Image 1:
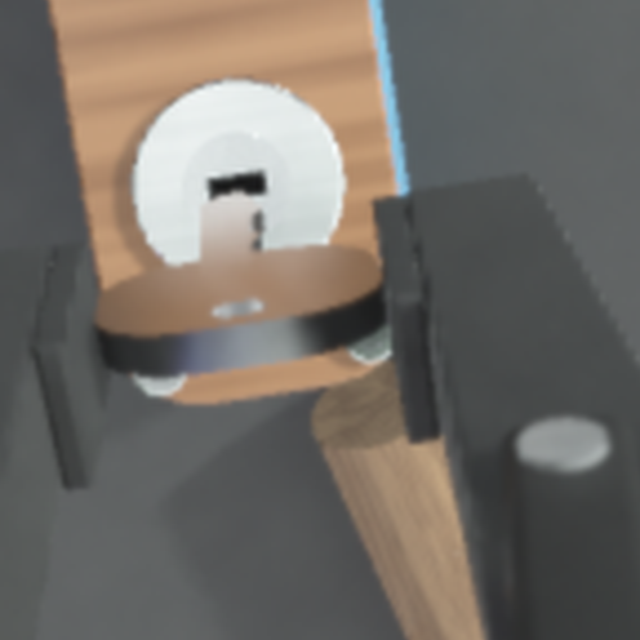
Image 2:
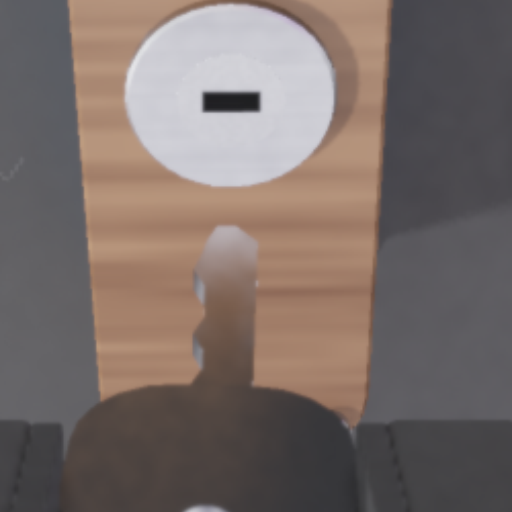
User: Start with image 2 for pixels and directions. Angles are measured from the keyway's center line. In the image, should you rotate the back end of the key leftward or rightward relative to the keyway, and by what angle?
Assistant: Rightward, 2°
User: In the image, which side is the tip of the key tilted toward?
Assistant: Right
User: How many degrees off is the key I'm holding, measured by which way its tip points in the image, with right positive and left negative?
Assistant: 2°
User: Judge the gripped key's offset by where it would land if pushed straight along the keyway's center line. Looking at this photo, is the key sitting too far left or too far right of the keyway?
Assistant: It's sitting too far left.
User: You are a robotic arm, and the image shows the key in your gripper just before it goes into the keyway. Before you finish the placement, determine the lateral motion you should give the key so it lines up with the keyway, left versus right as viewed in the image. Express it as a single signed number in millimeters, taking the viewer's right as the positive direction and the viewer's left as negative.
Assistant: +0.7 mm
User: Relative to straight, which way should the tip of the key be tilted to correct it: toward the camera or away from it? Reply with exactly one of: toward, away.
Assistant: toward
